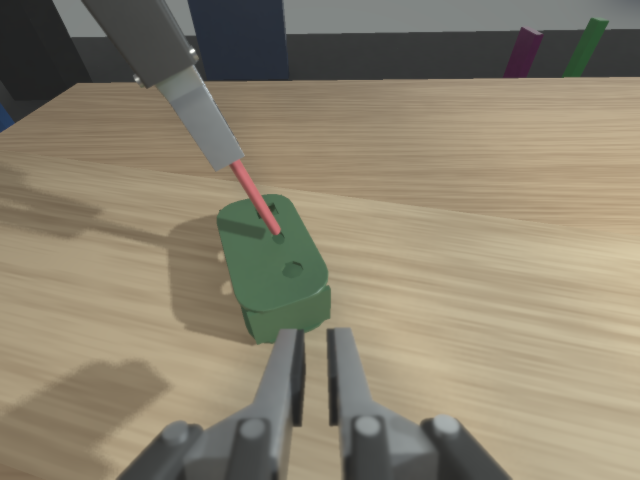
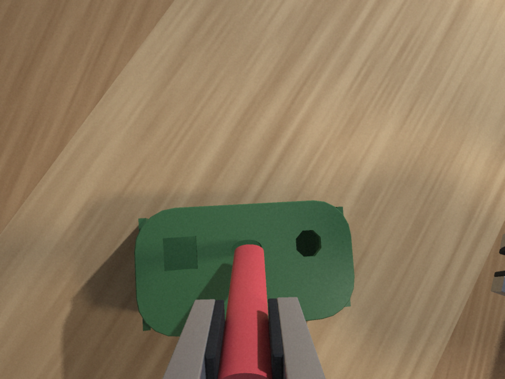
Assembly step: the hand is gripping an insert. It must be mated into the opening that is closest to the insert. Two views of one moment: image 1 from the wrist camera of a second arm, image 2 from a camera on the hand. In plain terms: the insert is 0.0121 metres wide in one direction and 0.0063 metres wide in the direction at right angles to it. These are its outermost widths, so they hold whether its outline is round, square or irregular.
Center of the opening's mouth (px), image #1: x=278, y=237
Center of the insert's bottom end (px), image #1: x=275, y=229
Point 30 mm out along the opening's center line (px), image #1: x=272, y=198
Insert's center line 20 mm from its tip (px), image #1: x=259, y=203
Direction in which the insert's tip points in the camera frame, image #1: [0.37, 0.72, 0.58]
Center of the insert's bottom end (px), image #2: x=249, y=251
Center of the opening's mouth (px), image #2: x=246, y=248
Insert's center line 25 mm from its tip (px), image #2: x=248, y=278
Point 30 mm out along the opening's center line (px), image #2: x=263, y=253
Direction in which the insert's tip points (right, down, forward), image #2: [0.01, -0.22, 0.98]
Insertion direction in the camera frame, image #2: [-0.21, 0.08, 0.97]
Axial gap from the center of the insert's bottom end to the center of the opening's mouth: 6.3 mm
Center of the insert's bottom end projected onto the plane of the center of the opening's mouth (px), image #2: x=246, y=250
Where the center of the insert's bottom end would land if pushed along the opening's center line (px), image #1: x=276, y=237
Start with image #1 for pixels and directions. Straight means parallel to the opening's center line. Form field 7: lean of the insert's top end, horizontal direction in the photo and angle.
Left, 19°
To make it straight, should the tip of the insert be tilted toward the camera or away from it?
The tip should be tilted 10° away from the camera.
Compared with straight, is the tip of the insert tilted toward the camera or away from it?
The tip is tilted 10° toward the camera.
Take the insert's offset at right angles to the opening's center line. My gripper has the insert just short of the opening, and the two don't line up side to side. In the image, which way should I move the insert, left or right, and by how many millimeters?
Right, 1.0 mm
